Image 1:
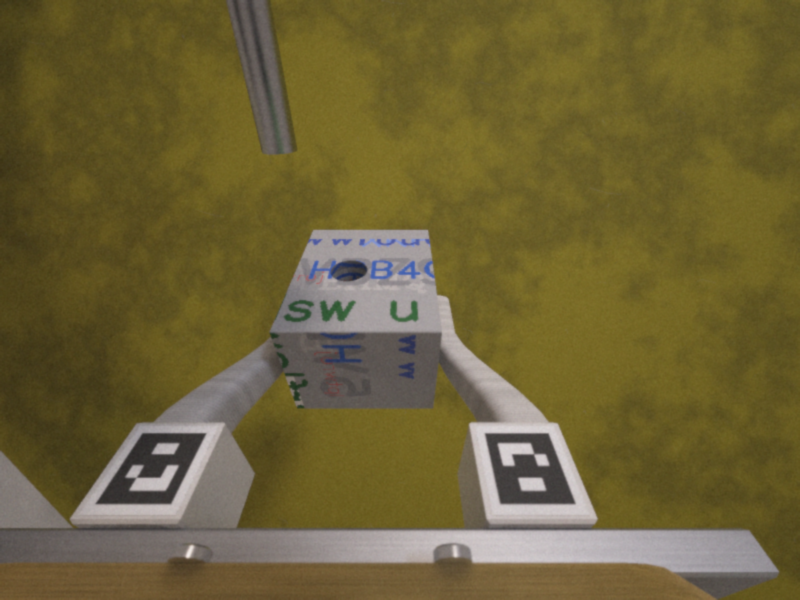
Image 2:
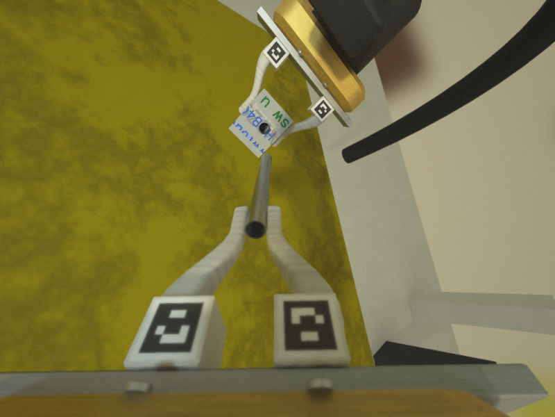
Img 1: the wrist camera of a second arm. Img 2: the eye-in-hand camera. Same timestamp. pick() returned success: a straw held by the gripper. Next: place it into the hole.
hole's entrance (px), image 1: [349, 270]
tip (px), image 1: [280, 151]
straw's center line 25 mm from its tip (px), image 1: [255, 31]
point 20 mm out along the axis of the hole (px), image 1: [340, 203]
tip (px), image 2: [266, 158]
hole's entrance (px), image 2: [264, 128]
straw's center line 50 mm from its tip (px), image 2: [263, 176]
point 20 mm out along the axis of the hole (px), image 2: [264, 129]
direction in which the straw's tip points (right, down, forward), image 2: [0.00, -0.45, 0.89]
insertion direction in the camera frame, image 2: [-0.06, -0.37, 0.93]
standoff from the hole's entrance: 28 mm
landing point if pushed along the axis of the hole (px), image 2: [266, 153]
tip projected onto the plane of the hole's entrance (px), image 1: [300, 242]

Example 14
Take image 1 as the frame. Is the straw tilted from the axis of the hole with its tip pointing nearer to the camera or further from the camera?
nearer

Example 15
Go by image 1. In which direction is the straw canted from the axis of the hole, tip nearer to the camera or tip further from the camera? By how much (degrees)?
nearer, 6°

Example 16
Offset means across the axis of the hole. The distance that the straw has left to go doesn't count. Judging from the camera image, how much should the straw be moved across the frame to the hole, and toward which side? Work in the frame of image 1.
13 mm toward the right

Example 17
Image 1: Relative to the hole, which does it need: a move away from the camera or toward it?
toward

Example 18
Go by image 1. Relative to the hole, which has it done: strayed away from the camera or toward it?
away
